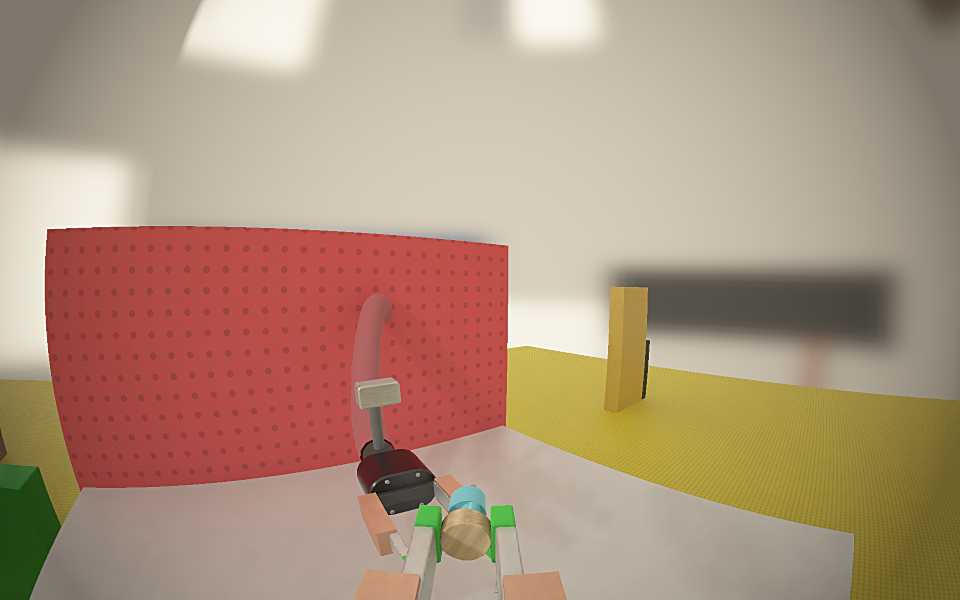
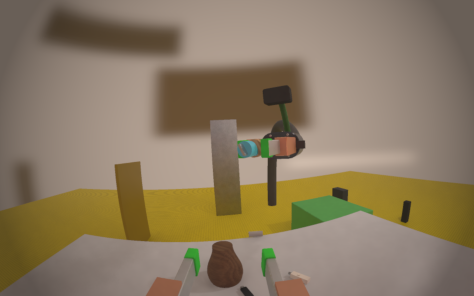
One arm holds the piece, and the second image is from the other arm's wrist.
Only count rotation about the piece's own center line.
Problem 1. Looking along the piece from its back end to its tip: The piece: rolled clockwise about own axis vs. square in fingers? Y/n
yes
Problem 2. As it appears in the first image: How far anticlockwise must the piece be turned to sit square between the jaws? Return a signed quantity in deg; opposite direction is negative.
28
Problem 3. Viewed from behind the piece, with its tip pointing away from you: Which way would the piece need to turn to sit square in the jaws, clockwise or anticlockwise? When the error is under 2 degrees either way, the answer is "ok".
anticlockwise
